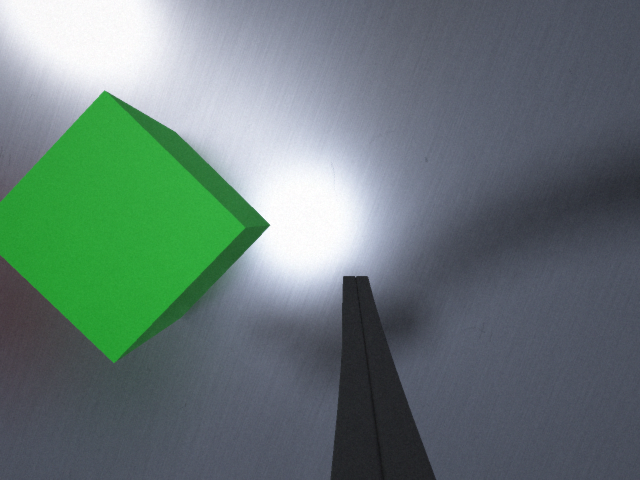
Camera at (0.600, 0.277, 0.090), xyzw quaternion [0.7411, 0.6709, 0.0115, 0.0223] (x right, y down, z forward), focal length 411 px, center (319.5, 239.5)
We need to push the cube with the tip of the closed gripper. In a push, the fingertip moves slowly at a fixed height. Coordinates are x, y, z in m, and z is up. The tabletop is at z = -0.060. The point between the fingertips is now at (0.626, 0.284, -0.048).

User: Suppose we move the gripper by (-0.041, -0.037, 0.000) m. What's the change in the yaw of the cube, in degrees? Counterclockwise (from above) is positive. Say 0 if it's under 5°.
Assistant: 24

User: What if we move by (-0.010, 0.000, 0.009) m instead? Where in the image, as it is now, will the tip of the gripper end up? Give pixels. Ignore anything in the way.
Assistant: (353, 267)

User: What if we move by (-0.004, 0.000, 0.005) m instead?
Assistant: (354, 285)
